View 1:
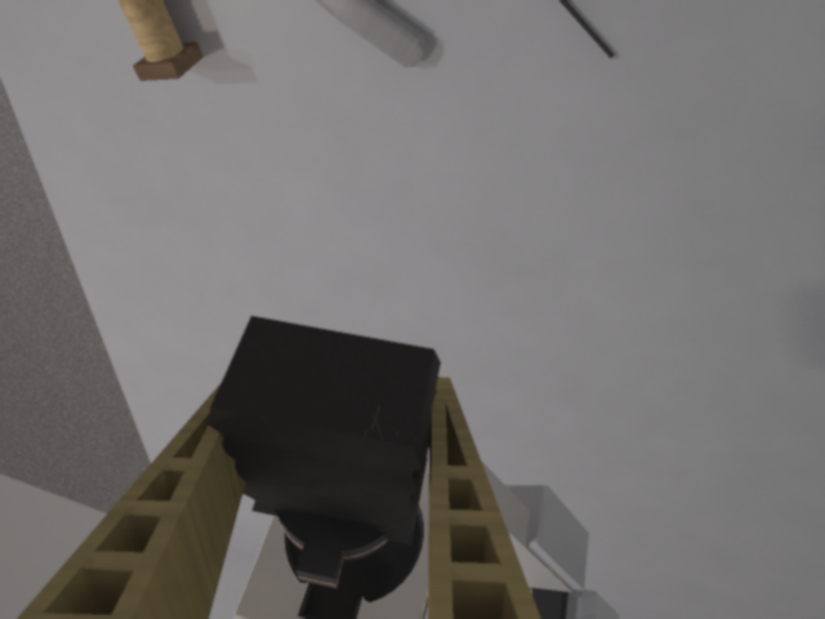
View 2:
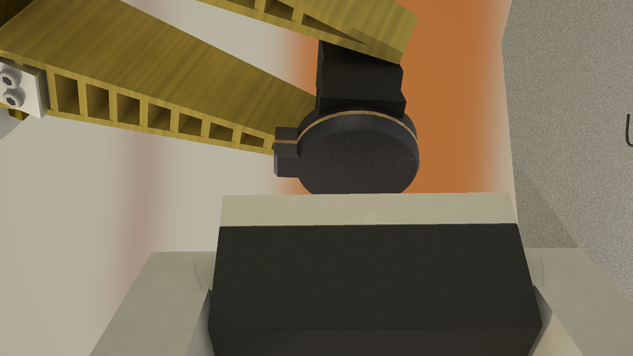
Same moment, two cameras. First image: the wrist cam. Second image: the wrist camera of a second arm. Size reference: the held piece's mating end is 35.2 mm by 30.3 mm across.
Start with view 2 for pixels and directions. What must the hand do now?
Roll the held piece 4° clockwise, as seen from its back end. Then slide it straight in.
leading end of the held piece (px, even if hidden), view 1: [344, 494]
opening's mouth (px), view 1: [354, 529]
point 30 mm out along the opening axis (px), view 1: [344, 488]
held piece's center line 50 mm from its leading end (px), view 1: [327, 383]
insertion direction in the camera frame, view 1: [0.00, 0.60, 0.80]
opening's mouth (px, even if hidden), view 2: [361, 257]
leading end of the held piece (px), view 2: [356, 170]
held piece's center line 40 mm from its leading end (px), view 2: [353, 59]
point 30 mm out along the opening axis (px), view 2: [355, 154]
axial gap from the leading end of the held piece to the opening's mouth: 2.53 cm
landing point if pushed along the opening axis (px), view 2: [361, 259]
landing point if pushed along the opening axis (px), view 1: [352, 528]
